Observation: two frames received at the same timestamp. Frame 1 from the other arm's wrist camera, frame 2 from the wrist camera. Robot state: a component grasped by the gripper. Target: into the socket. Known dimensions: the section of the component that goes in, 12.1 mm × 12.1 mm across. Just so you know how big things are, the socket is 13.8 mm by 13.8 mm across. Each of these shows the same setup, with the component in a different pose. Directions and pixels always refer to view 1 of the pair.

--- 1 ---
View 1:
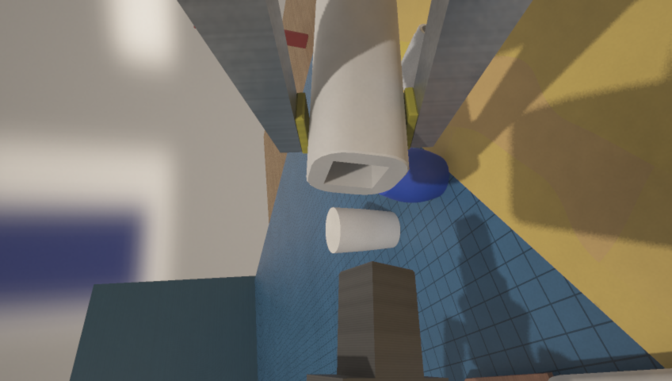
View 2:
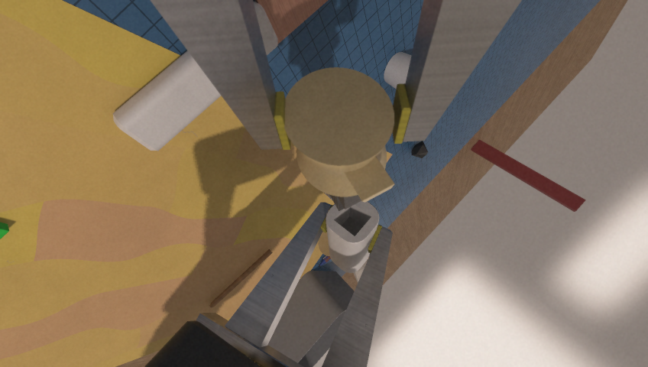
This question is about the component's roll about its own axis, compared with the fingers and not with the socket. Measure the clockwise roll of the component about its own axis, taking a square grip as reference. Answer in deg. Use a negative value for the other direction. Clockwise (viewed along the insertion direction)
-26
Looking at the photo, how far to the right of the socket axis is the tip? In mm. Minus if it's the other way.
4.7
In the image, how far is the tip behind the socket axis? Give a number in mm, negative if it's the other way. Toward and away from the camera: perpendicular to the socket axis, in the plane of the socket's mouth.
-0.1
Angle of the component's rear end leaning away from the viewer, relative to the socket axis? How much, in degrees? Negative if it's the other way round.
-6
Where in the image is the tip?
[375, 270]
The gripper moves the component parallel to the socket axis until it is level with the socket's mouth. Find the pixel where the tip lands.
[373, 175]

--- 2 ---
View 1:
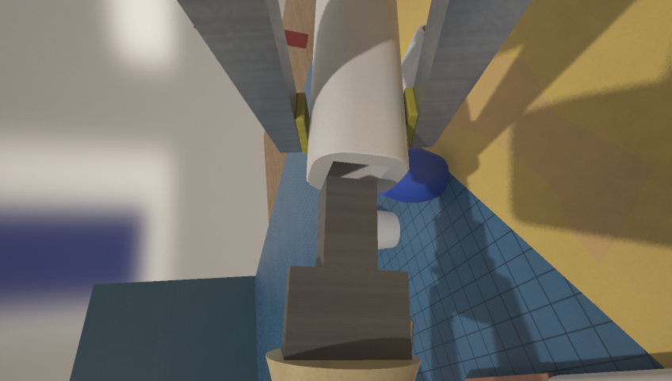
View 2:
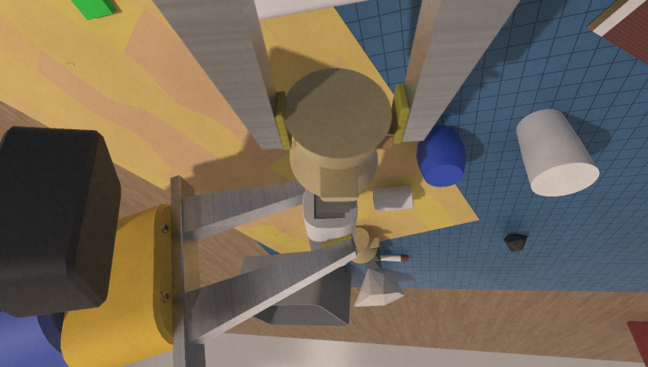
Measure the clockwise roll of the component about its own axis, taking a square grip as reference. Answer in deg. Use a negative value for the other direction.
0
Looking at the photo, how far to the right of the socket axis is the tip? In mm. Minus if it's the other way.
-2.1
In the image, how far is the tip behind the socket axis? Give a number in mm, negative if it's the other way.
-0.3
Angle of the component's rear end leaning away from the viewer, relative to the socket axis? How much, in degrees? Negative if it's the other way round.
3
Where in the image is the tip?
[346, 186]
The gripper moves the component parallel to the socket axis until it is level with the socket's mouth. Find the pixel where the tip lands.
[346, 175]

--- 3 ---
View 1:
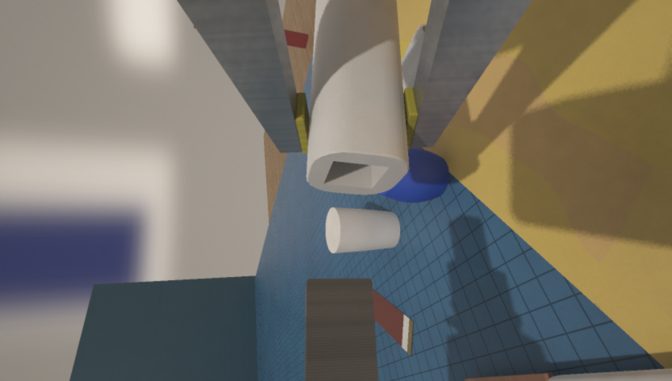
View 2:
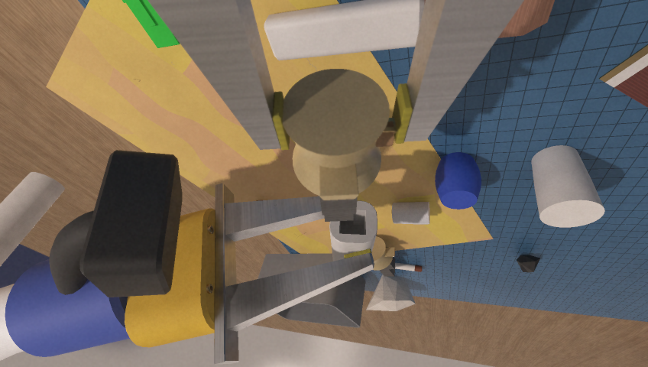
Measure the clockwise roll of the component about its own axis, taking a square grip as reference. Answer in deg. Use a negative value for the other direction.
0
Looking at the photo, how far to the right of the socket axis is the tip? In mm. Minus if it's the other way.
-4.0
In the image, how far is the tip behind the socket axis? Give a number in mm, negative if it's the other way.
-8.0
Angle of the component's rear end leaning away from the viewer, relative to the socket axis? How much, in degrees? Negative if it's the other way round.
0
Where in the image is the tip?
[336, 281]
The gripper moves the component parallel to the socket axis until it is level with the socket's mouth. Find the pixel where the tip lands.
[338, 161]

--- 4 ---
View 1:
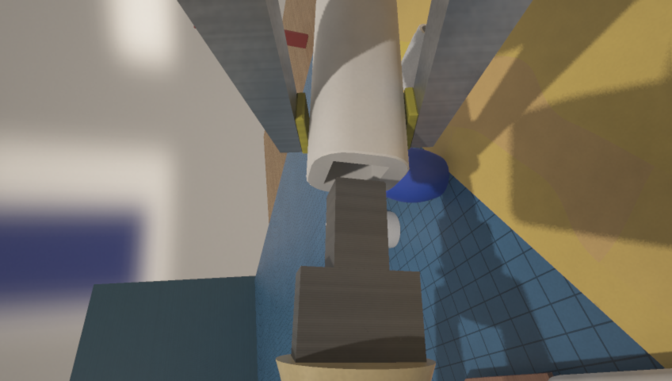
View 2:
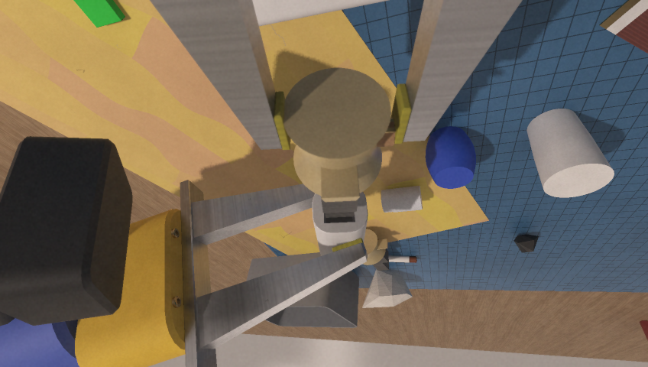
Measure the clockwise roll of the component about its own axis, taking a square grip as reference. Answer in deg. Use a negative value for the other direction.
0
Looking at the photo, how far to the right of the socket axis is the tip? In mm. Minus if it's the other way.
0.0
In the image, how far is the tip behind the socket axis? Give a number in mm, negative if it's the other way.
0.0
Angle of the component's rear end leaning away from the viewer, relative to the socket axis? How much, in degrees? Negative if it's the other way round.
0
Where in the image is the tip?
[354, 188]
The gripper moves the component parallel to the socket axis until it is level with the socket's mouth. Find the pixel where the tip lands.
[354, 176]

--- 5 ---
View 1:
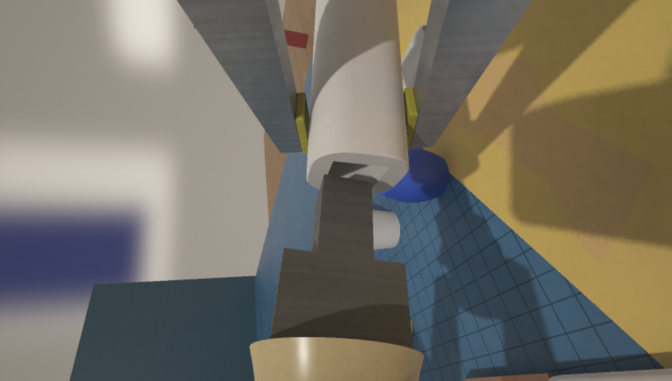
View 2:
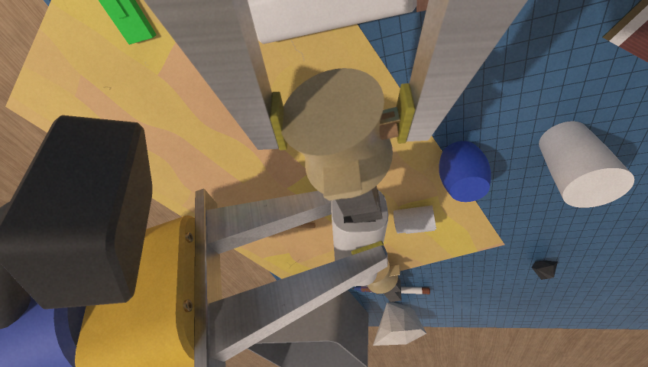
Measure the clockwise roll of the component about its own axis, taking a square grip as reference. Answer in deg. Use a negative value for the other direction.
0
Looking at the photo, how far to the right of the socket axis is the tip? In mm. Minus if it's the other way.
-3.1
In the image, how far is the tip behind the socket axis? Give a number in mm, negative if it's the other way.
2.7
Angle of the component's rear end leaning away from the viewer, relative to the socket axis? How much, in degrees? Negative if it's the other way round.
-14
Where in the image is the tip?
[342, 191]
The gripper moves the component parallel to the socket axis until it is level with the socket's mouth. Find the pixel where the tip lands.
[342, 180]
